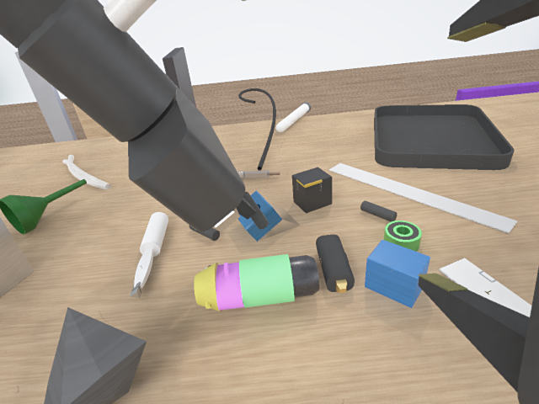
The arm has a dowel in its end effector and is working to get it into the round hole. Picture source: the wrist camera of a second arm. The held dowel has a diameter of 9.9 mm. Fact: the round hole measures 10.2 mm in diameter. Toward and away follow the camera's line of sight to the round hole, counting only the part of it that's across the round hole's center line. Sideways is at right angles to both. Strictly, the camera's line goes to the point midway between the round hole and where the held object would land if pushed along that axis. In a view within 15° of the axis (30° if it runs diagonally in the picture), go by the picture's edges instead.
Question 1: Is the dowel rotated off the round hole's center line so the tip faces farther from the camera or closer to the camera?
Closer

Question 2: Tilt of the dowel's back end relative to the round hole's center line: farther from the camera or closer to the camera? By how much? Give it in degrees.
Farther, 14°

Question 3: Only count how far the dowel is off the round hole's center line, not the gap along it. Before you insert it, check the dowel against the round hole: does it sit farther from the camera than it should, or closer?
Closer

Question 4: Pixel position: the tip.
(263, 225)

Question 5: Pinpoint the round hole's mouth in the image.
(255, 208)

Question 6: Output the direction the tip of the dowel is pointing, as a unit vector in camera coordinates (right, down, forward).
[0.51, 0.76, 0.42]

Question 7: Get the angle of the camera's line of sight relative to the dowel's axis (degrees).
63°

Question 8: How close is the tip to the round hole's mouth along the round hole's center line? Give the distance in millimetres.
1.3 mm

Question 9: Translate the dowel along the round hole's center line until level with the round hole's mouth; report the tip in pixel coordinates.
(264, 226)
